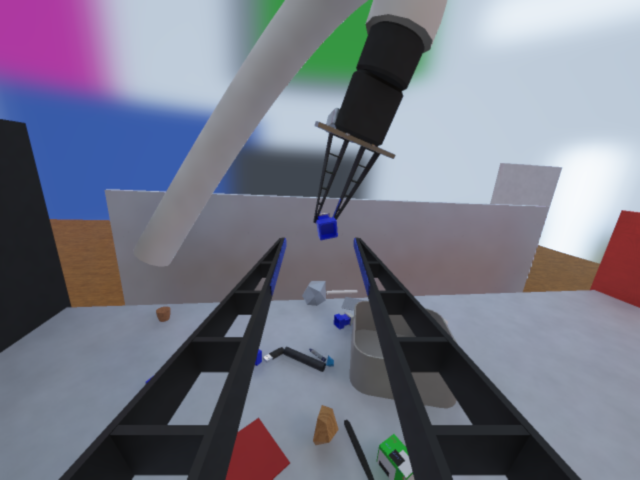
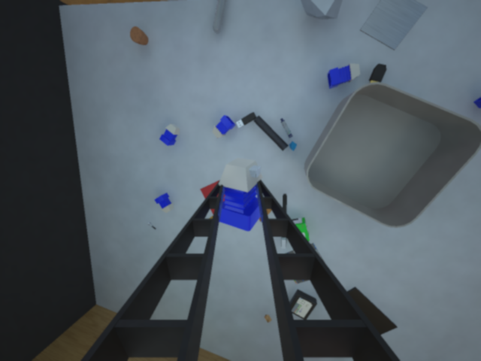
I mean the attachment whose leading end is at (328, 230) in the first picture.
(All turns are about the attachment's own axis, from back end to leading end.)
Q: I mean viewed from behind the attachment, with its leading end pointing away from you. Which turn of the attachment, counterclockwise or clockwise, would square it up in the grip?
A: counterclockwise
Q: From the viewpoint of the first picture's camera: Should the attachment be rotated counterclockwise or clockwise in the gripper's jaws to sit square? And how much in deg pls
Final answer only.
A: clockwise, 28°
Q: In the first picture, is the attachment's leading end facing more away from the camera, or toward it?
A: toward
